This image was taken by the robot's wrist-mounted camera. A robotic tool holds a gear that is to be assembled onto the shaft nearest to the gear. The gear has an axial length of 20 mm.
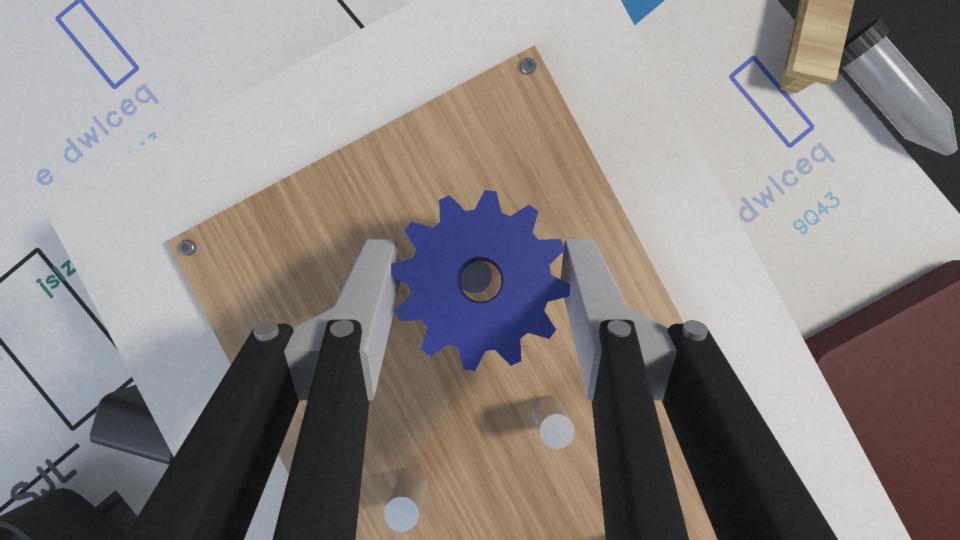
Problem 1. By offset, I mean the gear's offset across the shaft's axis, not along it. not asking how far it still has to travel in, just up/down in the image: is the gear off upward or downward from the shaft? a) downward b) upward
a
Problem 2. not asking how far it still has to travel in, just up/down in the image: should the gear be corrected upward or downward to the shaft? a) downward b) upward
b
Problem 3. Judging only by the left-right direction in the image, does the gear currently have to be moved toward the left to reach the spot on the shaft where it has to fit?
Yes
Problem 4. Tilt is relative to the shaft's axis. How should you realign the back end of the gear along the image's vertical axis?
Tilt it down
